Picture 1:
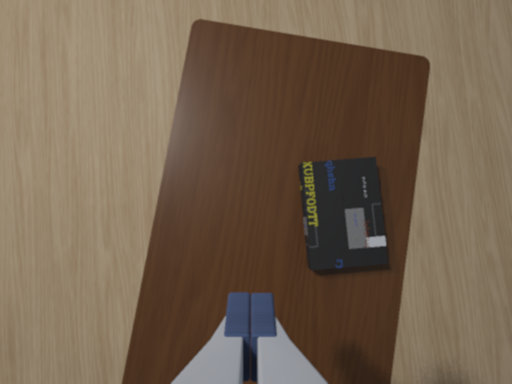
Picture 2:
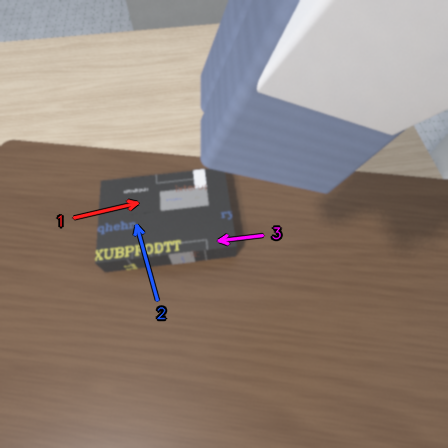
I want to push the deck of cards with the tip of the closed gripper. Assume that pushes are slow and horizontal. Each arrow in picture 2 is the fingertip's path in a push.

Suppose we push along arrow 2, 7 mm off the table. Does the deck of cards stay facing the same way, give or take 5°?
No
